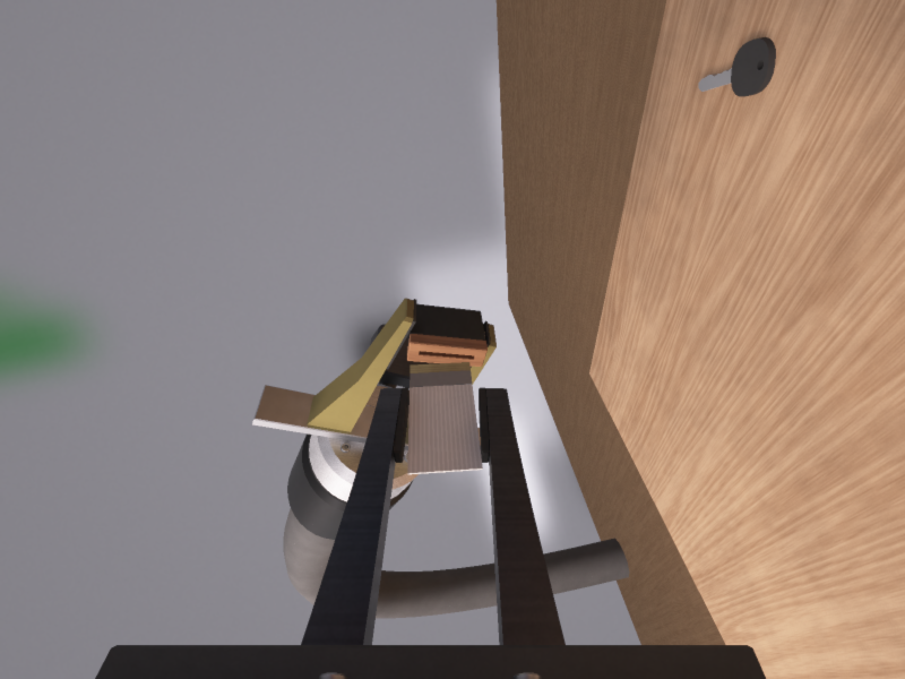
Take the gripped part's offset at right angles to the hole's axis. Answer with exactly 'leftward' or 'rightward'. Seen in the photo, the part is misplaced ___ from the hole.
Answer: leftward
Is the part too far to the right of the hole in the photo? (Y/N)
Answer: N
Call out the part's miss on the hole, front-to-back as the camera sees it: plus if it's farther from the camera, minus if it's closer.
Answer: -6 mm
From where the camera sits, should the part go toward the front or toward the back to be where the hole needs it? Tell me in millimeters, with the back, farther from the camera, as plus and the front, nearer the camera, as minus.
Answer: +6 mm
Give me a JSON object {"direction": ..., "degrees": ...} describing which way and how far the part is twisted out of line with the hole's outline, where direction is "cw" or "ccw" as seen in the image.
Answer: {"direction": "ccw", "degrees": 11}
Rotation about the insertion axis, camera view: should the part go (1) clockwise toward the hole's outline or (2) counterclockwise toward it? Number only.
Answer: 1
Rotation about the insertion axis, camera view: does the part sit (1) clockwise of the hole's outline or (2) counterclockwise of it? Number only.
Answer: 2
